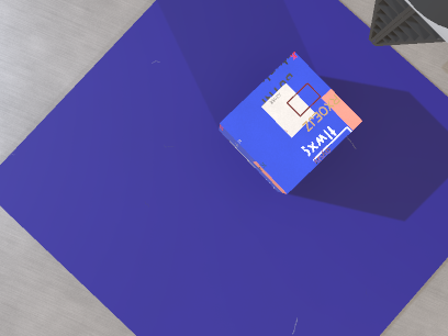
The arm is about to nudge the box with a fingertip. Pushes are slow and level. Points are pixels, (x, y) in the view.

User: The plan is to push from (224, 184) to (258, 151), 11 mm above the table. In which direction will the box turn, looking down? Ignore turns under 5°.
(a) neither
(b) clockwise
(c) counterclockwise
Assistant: a
